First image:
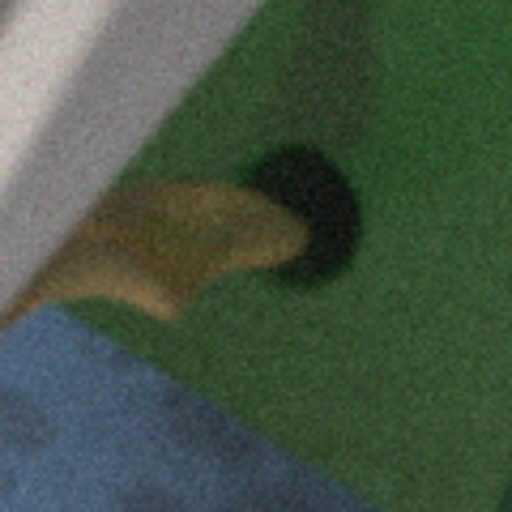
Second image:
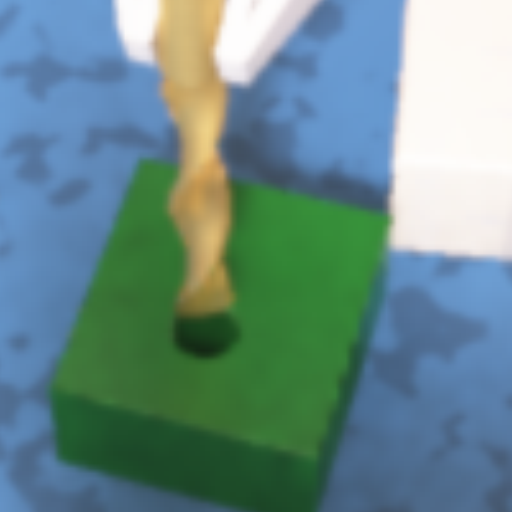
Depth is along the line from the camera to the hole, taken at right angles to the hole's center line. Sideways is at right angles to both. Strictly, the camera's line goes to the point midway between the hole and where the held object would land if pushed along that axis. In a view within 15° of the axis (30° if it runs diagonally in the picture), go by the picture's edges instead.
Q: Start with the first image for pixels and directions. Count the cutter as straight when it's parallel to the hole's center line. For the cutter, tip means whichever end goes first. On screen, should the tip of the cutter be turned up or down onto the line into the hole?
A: up

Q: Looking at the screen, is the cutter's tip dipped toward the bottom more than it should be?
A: Yes

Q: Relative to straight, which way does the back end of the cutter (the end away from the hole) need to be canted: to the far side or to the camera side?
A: Far side

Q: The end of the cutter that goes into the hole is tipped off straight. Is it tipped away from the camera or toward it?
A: away
